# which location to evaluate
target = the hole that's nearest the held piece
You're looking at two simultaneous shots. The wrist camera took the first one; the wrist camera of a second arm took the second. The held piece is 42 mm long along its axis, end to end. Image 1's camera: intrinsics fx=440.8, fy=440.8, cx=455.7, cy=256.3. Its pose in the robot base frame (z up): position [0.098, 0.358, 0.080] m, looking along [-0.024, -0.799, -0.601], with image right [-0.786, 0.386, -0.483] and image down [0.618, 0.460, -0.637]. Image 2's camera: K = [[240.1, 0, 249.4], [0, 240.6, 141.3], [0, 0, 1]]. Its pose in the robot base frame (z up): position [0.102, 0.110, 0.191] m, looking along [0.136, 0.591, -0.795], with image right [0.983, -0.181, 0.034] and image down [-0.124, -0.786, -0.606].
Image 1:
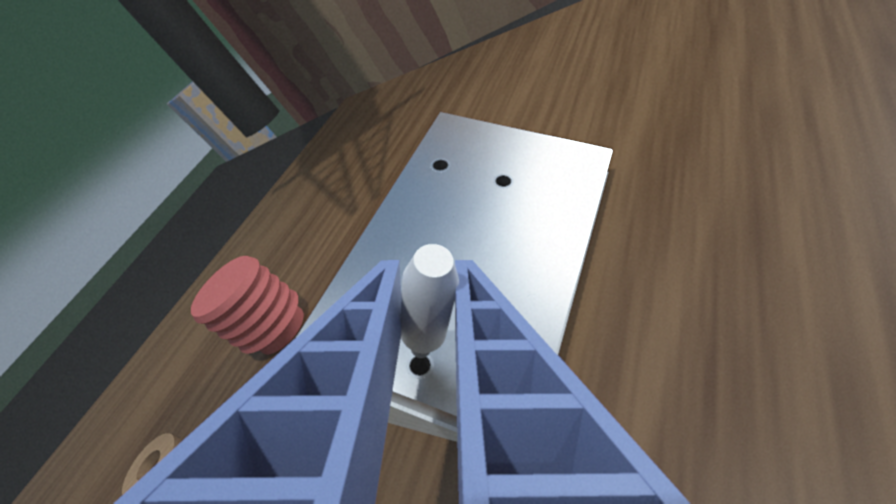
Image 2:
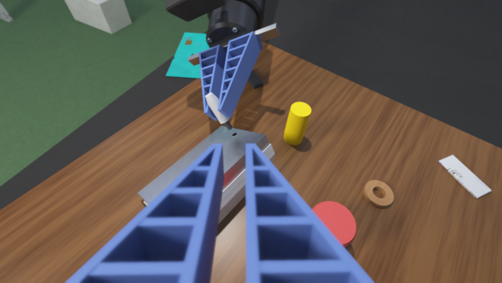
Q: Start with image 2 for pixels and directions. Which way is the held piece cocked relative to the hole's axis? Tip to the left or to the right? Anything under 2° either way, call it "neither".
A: Right
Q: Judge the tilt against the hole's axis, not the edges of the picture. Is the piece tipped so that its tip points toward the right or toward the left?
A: Its tip points toward the right.
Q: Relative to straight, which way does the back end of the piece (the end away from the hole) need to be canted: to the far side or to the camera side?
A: Camera side
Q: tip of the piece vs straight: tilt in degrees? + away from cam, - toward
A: -6°
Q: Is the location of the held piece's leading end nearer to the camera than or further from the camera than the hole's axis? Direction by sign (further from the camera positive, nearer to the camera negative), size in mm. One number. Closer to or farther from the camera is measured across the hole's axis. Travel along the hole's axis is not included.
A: -0.4
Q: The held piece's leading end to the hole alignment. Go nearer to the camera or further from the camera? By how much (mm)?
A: Further, 0.4 mm
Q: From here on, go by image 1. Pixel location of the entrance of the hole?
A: [420, 365]
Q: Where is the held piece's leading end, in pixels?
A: [420, 349]
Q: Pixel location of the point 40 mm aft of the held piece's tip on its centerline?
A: [432, 265]
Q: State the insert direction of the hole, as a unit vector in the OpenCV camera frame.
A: [0.03, 0.57, 0.82]
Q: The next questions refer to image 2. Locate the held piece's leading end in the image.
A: [230, 128]
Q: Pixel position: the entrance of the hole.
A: [234, 134]
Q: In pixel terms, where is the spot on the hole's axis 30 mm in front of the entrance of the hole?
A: [223, 110]
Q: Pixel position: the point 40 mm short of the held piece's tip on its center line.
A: [209, 96]
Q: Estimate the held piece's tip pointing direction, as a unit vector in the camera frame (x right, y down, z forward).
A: [0.47, 0.77, 0.43]
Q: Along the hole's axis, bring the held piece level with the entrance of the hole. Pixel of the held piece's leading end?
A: [233, 135]
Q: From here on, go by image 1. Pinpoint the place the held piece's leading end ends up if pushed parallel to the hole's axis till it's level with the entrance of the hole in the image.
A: [423, 361]
